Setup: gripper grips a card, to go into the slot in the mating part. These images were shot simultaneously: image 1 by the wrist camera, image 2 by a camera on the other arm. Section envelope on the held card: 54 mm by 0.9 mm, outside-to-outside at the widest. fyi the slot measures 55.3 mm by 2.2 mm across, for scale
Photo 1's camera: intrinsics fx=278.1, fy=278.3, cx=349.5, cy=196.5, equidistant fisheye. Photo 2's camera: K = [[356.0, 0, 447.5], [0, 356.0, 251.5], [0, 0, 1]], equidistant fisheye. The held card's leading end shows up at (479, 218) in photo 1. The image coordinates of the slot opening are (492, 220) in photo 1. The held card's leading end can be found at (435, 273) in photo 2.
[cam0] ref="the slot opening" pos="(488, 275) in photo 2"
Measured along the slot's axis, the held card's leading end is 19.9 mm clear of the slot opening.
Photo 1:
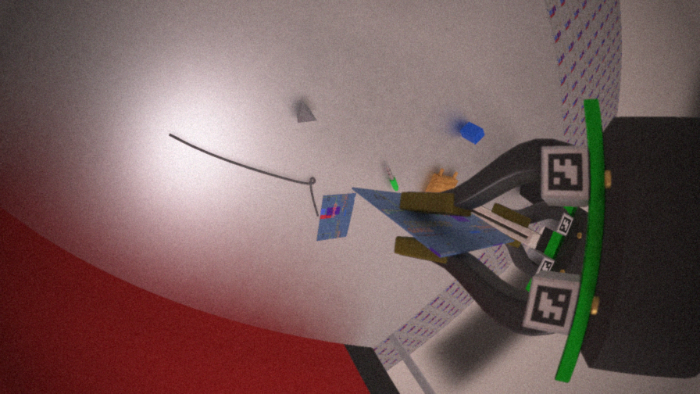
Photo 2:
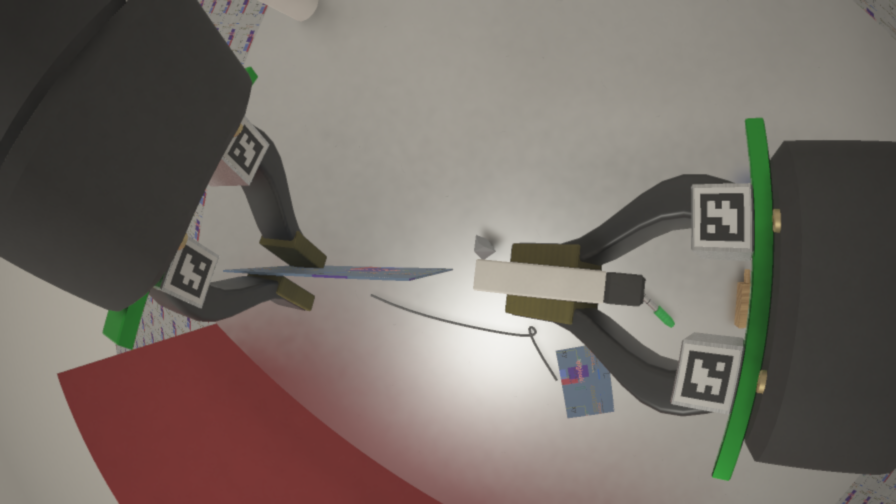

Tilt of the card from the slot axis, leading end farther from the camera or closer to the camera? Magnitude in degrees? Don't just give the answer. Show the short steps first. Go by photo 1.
If it were straight, the card would be seen about 21° from end-on
It's seen about 24° from end-on
Its tail end leans 24 - 21 = 3° farther from the camera, so its leading end points closer to the camera
Final answer: Closer, 3°
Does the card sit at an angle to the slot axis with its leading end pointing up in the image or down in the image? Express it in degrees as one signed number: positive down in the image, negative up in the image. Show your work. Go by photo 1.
Leading end at (479, 218)
50 mm back along its center line: (439, 218)
If it were straight, that would be at (444, 211)
The difference has a component of 8.2 px down in the image
At about 2.07 px/mm, that's 8.2 / 2.07 = 4.0 mm
Its tail end leans asin(4.0 / 50) = 5° that way, so its leading end points up in the image
Final answer: -5
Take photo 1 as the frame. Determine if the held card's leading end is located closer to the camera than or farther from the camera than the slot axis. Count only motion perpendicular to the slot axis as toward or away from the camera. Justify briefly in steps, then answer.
Photo 1: leading end at (479, 218), slot at (492, 220)
Photo 2: leading end at (435, 273), slot at (488, 275)
Let g be the gap along the axis, d the offset away from photo 1's camera, and s the offset downward in photo 1
s ≈ 0.7 mm
In photo 1 it looks 8.5 mm out along the axis: 0.31 g + 0.95 d - 0.01 s = 8.5
In photo 2 it looks 19.5 mm out along the axis: 0.99 g - 0.12 d + 0.03 s = 19.5
Solving: g = 20.0 mm, d = 2.4 mm
Final answer: Farther
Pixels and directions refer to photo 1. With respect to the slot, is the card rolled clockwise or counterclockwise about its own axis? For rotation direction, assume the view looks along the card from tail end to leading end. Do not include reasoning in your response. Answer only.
Clockwise
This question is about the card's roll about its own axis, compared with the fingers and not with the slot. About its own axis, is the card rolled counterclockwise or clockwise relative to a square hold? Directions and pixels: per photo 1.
Clockwise
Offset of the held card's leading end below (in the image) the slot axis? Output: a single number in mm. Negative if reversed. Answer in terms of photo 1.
0.7
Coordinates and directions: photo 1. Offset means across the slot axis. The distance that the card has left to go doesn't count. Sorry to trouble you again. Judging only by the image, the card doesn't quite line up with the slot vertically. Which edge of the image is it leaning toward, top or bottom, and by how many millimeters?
Bottom, 0.7 mm
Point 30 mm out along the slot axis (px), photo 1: (478, 217)
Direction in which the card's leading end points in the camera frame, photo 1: [0.77, 0.07, 0.63]
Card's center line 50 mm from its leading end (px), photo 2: (324, 270)
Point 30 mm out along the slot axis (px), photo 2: (408, 267)
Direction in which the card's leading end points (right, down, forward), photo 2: [0.97, 0.00, -0.26]
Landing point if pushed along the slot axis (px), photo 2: (488, 279)
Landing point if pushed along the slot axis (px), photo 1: (489, 220)
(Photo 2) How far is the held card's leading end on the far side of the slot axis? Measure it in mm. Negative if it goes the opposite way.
2.2
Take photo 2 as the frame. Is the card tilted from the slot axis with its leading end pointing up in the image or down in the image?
Up
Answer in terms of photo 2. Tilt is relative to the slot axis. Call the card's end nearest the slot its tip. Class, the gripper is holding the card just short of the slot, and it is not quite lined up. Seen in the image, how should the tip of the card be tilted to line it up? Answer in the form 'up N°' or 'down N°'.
down 5°
